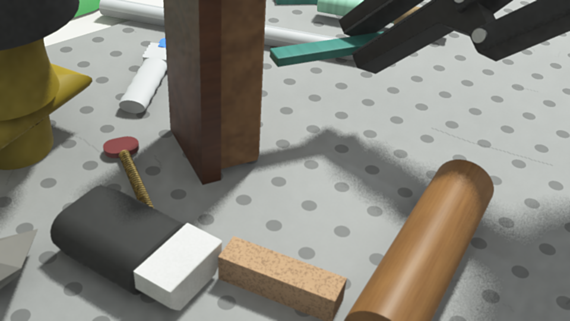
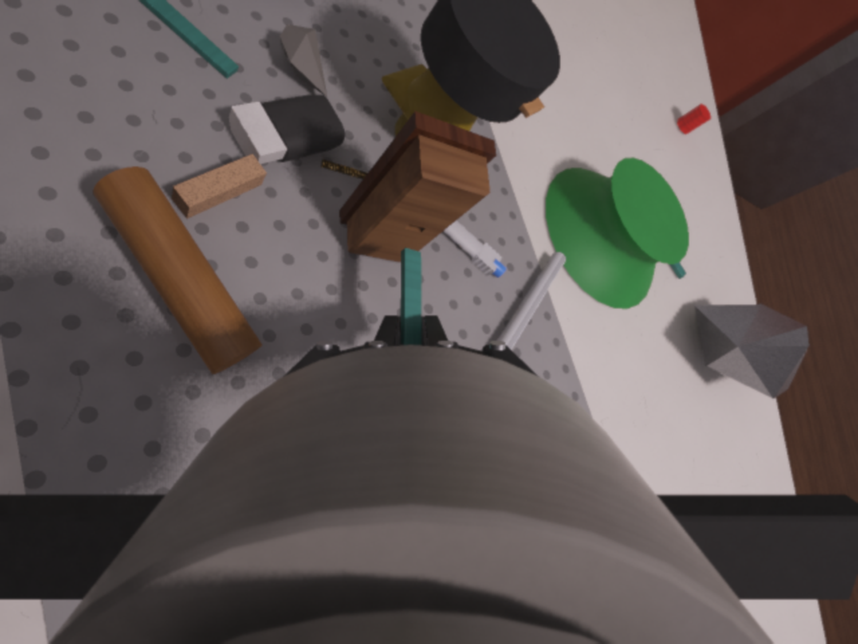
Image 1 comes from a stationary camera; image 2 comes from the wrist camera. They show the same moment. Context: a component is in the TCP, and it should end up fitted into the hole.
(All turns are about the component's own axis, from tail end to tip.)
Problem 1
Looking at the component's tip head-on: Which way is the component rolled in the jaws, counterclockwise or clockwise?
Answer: Counterclockwise
